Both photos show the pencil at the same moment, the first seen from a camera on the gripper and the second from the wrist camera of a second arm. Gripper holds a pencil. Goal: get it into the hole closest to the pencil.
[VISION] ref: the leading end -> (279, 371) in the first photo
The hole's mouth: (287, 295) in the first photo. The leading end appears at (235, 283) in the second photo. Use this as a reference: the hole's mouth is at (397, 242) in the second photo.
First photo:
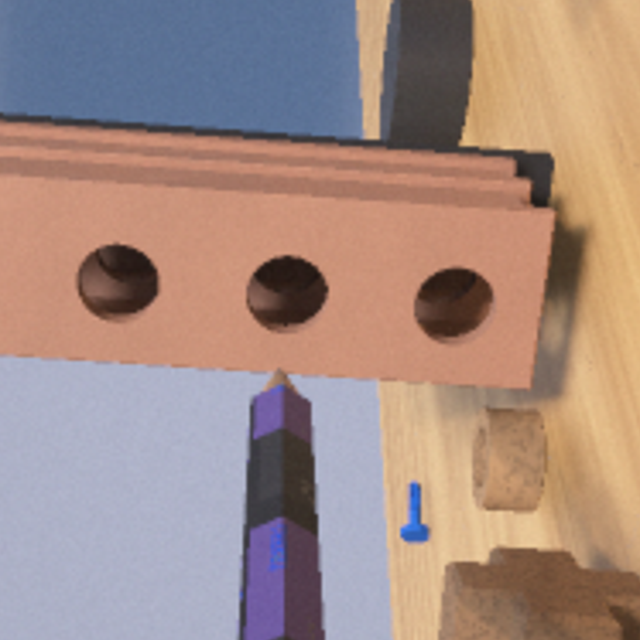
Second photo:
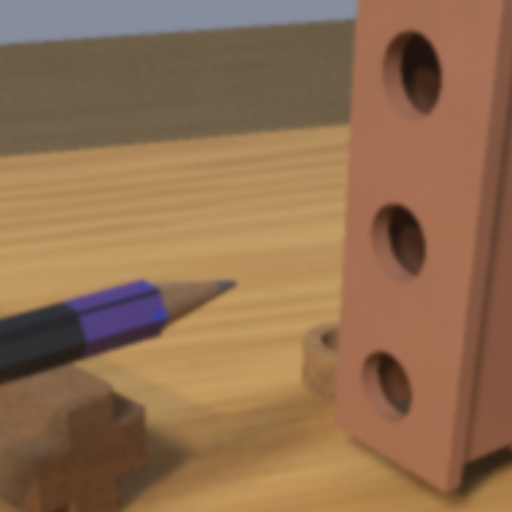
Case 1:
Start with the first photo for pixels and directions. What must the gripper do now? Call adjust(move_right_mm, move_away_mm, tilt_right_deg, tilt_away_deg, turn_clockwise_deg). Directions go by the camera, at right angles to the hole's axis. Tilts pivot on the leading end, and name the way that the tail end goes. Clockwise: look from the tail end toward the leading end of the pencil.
adjust(1.5, 0.1, 0, 0, 0)
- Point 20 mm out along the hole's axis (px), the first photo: (288, 331)
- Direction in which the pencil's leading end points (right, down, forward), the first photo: [-0.01, -0.32, 0.95]
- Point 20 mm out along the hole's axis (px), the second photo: (318, 266)
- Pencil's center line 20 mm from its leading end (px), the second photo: (139, 311)
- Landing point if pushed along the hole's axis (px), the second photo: (398, 235)
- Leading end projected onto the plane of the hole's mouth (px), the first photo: (279, 295)
